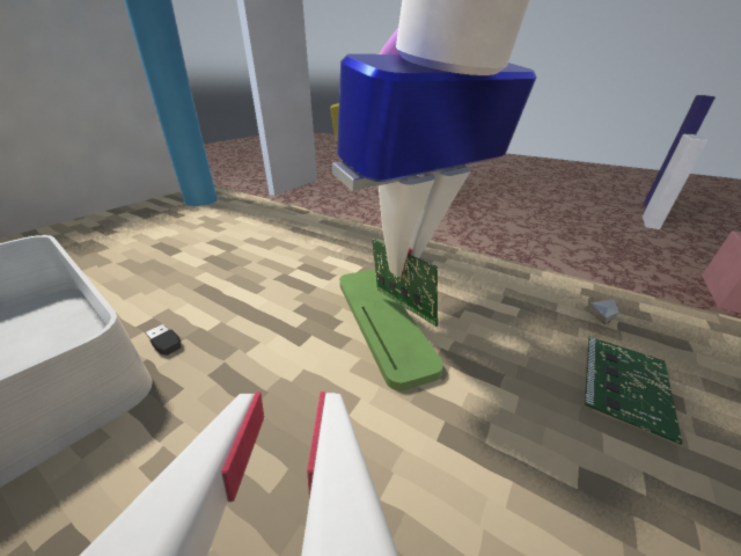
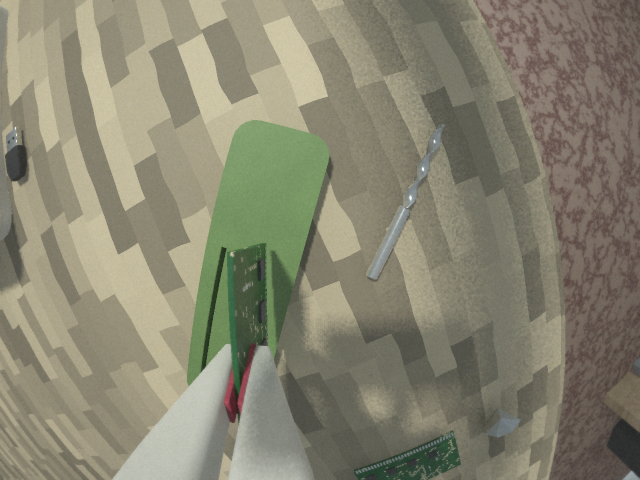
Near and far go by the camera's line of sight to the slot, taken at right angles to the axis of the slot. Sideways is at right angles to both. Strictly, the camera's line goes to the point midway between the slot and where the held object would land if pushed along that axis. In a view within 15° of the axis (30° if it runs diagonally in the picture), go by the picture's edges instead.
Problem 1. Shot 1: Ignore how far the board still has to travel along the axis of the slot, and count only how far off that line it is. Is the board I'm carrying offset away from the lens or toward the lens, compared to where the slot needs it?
It's offset away from the lens.
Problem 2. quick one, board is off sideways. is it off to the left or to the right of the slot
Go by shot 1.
to the right
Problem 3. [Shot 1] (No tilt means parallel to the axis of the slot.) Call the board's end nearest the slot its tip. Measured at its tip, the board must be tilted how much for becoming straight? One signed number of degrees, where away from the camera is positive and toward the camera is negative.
+4°
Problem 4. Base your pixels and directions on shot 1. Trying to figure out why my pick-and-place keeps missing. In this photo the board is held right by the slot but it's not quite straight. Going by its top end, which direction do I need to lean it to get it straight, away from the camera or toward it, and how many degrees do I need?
Toward the camera, 4°
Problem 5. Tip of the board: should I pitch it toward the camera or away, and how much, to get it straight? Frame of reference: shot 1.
Away, 4°
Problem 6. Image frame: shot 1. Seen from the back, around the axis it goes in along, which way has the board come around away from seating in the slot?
Counterclockwise
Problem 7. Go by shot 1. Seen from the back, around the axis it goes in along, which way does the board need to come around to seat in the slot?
Clockwise
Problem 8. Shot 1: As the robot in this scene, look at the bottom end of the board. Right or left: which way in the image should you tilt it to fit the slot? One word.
left
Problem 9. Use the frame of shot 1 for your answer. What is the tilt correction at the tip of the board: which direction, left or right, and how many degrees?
Left, 7°
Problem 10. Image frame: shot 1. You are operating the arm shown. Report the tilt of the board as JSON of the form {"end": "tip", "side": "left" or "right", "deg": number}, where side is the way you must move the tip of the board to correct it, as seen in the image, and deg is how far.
{"end": "tip", "side": "left", "deg": 7}
